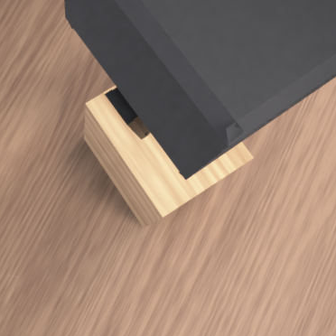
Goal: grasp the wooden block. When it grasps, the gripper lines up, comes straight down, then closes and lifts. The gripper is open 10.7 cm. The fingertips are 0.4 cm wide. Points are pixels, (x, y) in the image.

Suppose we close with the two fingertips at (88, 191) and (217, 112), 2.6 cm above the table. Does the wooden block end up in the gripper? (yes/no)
yes
